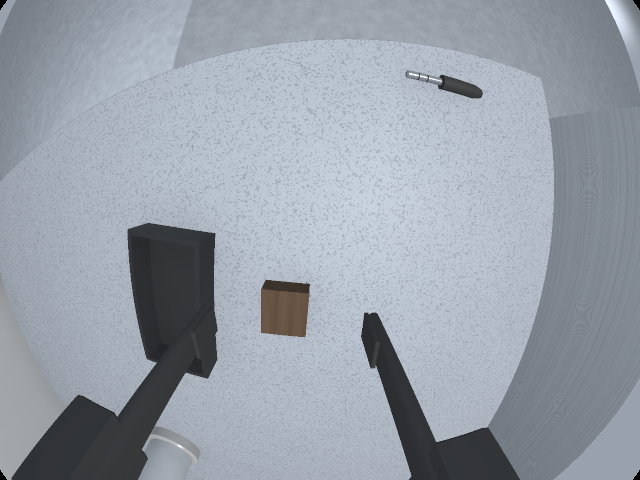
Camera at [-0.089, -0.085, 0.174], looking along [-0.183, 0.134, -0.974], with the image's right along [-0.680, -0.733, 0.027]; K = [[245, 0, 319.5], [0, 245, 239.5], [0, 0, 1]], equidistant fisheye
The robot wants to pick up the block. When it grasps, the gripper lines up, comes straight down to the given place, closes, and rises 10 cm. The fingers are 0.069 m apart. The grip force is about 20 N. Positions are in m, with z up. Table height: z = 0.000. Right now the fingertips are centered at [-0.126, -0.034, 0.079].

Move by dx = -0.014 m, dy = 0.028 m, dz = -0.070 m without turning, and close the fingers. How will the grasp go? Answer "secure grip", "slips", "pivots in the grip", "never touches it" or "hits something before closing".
secure grip
